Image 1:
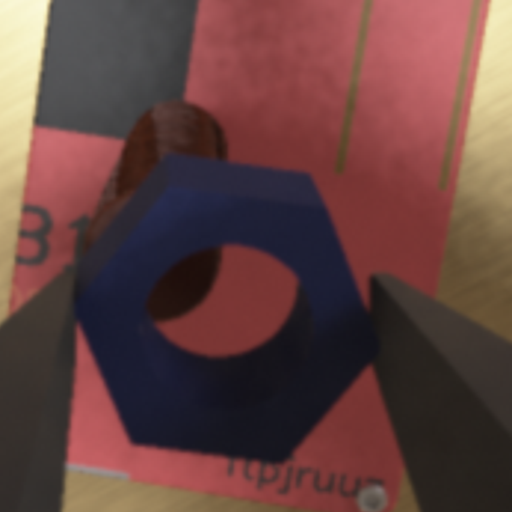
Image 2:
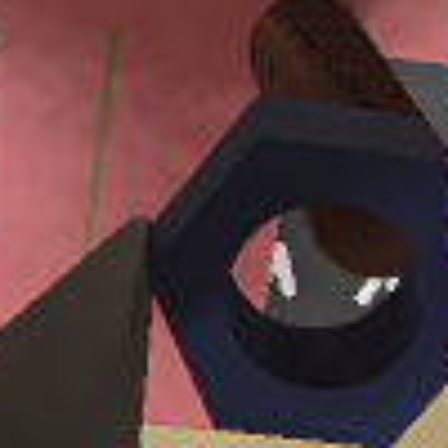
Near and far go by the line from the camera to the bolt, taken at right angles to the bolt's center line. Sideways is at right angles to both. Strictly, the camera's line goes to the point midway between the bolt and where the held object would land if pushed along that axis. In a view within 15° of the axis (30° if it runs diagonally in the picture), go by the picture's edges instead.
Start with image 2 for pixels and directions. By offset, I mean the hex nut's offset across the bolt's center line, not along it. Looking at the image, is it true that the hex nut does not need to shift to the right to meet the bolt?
No

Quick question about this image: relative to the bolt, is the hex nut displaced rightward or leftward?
It's displaced leftward.

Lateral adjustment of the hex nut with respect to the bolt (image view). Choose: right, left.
Right

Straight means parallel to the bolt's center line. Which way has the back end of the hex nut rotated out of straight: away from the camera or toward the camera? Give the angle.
Toward the camera, 3.4°

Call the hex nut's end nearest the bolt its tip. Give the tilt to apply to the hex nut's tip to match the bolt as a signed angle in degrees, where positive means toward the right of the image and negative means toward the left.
-3.1°

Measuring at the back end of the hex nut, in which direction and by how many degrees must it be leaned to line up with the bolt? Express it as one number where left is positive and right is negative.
-3.1°
